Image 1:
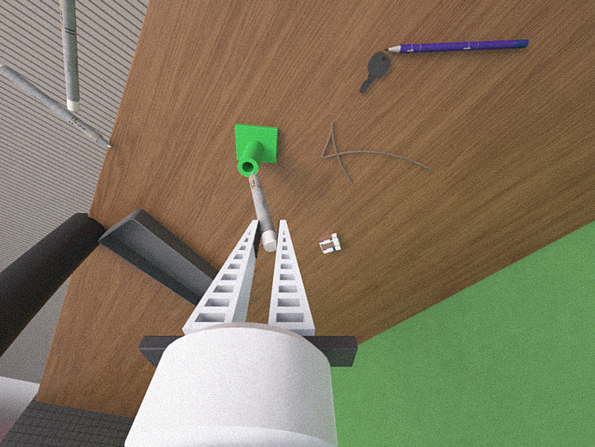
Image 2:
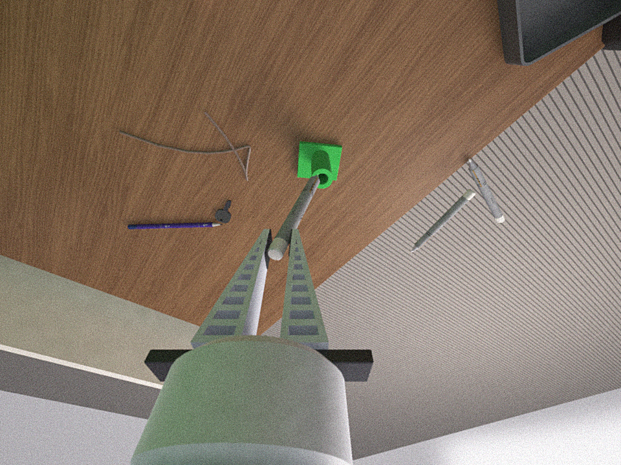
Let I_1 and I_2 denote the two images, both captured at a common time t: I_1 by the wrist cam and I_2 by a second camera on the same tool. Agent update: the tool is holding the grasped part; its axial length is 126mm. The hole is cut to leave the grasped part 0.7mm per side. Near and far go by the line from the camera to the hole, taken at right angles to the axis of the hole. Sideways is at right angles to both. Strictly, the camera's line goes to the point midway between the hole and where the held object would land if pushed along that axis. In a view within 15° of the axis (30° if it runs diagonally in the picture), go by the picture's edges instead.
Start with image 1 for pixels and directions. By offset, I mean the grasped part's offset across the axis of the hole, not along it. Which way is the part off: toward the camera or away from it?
Away from the camera, 3.0 mm.
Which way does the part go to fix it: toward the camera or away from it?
Toward the camera, 3.0 mm.
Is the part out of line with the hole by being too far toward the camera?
No
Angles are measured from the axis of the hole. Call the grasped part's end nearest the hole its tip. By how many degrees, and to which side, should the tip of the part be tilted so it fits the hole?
12.7° to the right
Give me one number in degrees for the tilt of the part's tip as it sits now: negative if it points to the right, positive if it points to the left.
+12.7°
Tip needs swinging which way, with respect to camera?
Toward the camera.
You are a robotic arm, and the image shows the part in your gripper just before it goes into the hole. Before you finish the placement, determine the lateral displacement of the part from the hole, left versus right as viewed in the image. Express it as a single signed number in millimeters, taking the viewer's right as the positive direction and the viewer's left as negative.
+6.8 mm
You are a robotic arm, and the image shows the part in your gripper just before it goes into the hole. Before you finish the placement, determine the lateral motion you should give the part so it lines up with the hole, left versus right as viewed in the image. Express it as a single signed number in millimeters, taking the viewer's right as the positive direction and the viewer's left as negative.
-6.8 mm
